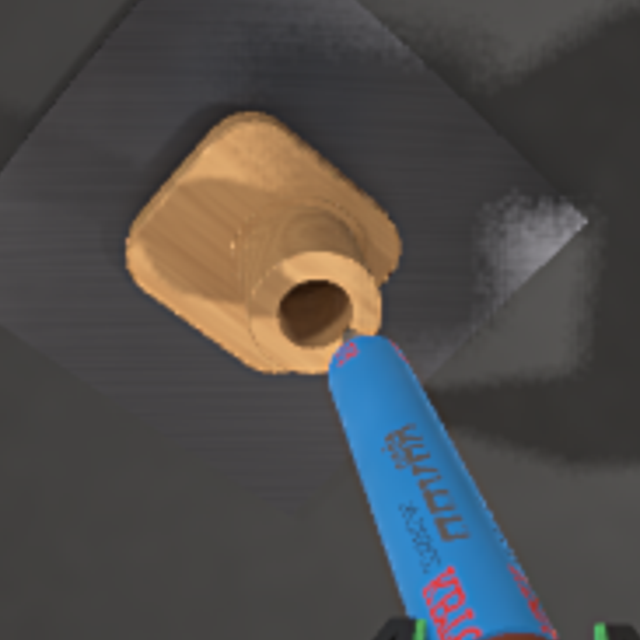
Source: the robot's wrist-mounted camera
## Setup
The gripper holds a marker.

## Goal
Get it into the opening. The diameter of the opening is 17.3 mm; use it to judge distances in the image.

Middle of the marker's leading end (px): (348, 330)
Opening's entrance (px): (315, 314)
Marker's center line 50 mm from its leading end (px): (385, 414)
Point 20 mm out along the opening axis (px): (327, 354)
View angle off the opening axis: 26°
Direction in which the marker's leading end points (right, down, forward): [-0.19, -0.44, 0.88]
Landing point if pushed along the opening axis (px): (346, 324)
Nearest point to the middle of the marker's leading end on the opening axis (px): (316, 320)

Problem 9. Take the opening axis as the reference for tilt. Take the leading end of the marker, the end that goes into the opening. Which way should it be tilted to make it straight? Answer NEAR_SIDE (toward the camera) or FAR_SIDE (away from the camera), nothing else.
NEAR_SIDE

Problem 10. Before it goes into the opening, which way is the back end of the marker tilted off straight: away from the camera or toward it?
The back end is tilted 8° toward the camera.

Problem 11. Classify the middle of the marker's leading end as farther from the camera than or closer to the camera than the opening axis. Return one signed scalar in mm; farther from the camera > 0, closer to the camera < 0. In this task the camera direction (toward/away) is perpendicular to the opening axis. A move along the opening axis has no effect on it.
+5
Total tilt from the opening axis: 8°
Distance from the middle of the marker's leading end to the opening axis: 8 mm
